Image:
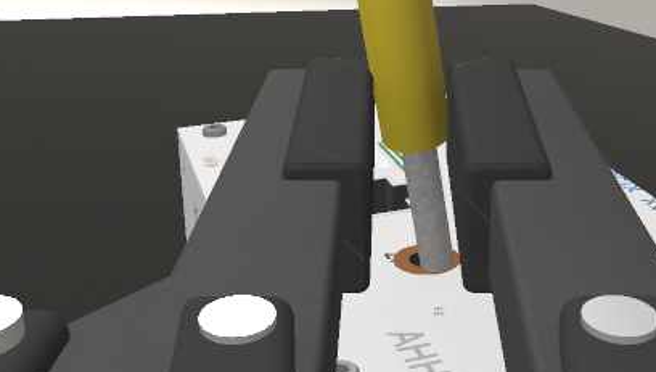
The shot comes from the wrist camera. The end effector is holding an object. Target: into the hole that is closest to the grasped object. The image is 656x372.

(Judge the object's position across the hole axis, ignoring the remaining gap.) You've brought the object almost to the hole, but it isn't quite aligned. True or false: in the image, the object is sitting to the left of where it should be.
False

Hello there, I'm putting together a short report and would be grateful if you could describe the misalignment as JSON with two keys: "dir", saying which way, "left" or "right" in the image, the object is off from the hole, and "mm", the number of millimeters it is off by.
{"dir": "right", "mm": 1.3}

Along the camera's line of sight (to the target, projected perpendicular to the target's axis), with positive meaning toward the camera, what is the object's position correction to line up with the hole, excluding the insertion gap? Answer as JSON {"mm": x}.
{"mm": -2.8}

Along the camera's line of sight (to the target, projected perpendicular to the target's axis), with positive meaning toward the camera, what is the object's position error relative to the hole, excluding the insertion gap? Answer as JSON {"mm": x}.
{"mm": 2.8}

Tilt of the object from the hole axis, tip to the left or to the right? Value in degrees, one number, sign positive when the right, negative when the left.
+7

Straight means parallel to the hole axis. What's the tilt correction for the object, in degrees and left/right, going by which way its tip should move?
7° left

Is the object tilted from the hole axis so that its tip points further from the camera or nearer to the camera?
Further

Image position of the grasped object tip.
[437, 265]

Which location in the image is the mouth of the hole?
[426, 259]

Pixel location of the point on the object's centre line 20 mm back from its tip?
[414, 119]

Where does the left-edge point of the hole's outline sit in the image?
[408, 259]

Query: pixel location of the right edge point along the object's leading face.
[449, 264]

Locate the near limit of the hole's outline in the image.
[426, 267]

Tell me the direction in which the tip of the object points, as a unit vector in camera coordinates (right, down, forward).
[0.15, 0.89, 0.42]

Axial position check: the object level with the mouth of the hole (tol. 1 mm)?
Yes

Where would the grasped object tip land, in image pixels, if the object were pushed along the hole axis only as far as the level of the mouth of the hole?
[437, 269]

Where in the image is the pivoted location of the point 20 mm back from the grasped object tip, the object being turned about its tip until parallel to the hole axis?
[434, 104]
